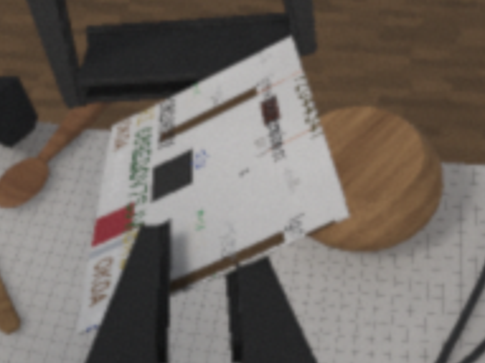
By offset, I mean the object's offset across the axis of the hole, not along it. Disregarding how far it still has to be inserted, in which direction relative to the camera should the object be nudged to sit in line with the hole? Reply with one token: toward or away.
away

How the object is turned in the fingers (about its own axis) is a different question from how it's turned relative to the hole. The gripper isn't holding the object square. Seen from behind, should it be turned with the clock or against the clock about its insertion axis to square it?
It should be turned with the clock.

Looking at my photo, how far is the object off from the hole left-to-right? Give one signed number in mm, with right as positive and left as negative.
+3.1 mm

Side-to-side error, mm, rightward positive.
3.1 mm

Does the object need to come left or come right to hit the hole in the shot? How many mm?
Left, 3.1 mm

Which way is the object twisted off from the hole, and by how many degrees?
Counterclockwise, 25°

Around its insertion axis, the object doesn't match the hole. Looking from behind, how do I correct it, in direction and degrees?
Clockwise by 25°
